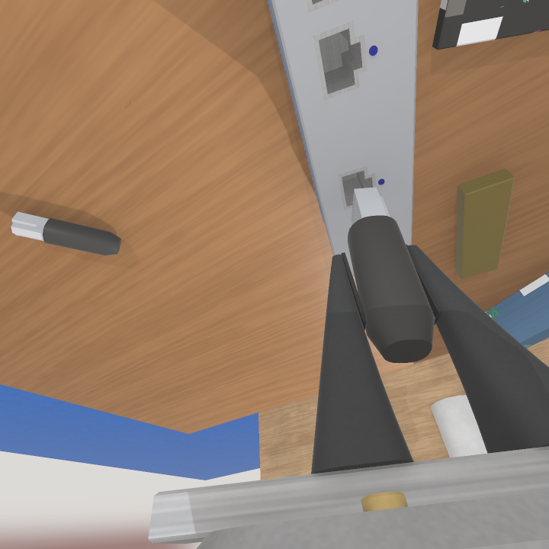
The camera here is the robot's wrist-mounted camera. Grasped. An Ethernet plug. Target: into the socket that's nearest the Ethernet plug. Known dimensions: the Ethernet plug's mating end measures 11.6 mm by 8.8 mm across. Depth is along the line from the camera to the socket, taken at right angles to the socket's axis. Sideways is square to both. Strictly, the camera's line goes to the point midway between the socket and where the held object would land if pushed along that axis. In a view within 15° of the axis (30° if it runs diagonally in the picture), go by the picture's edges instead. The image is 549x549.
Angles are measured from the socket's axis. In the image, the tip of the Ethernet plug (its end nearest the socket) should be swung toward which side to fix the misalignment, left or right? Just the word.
left
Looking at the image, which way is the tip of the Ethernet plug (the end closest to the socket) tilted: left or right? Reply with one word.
right
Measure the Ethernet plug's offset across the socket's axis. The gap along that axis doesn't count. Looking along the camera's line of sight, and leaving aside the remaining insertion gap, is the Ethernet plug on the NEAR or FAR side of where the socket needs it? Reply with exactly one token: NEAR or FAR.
FAR
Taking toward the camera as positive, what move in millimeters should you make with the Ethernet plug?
1.0 mm
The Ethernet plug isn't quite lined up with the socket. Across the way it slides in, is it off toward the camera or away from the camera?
away
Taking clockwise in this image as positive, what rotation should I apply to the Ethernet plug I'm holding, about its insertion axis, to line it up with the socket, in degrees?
-11.7°
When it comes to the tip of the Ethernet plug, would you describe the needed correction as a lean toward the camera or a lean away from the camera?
Toward
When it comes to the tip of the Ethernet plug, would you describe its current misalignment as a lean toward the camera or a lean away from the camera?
Away
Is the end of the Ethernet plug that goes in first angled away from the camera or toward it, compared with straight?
away
